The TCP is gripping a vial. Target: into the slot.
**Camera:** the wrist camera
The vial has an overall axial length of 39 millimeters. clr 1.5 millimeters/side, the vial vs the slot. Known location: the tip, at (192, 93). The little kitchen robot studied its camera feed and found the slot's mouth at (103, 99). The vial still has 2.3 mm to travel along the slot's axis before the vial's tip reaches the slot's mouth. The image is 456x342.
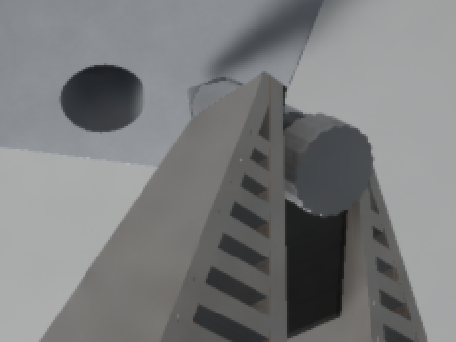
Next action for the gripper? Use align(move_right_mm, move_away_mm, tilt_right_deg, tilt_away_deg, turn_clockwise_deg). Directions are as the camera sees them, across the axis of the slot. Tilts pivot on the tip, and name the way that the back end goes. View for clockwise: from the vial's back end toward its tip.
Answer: align(-13.6, -0.3, -21, 15, 0)
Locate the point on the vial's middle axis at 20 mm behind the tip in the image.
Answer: (258, 129)
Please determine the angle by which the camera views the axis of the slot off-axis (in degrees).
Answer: 35
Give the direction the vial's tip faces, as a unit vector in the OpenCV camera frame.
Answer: [-0.61, -0.27, 0.74]
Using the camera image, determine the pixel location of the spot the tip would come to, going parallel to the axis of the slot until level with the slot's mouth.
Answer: (190, 85)
